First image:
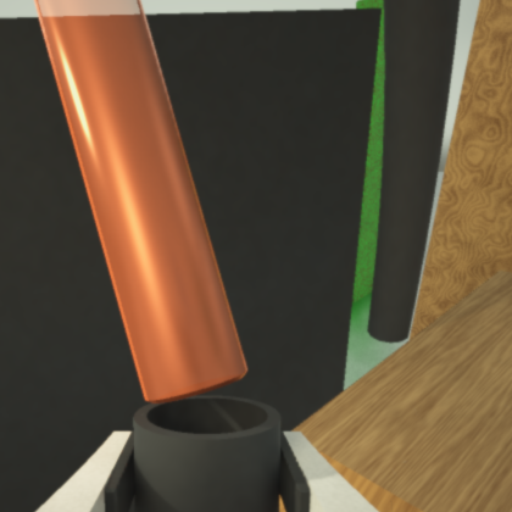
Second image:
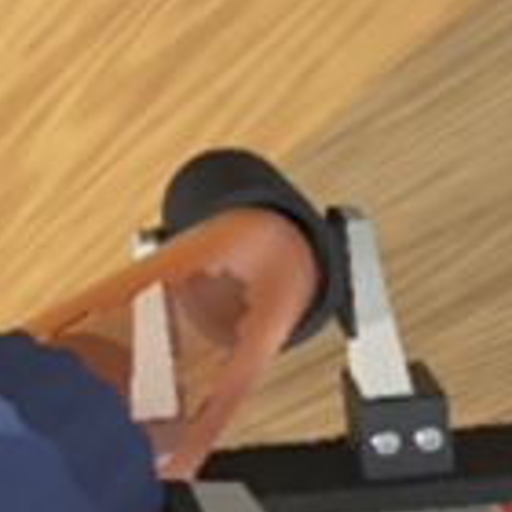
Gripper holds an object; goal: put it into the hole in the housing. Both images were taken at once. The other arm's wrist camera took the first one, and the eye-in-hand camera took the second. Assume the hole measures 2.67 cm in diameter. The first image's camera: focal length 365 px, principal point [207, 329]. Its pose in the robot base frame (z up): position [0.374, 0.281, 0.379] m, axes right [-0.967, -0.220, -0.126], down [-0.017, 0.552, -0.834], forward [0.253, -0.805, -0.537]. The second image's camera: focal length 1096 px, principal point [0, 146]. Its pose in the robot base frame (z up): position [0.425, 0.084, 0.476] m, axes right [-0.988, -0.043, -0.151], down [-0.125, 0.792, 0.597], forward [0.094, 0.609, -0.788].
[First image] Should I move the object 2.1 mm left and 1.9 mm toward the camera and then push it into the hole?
No. That move goes the wrong way. Swing the object's rear end 16° right and 6° toward the camera, pivoting on its leading end. Move the object 2.1 mm right and 1.9 mm toward the camera. Then guide it straight in.
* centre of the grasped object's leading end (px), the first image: [197, 388]
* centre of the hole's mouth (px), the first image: [207, 413]
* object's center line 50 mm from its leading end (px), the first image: [138, 179]
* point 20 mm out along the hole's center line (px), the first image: [207, 323]
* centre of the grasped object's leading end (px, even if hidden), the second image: [249, 270]
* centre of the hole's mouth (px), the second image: [258, 272]
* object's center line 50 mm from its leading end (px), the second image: [185, 328]
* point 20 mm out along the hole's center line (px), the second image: [272, 300]
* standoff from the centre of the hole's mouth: 5.2 mm
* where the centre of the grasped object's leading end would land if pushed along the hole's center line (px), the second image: [246, 264]
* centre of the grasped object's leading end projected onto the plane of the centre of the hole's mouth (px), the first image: [198, 410]
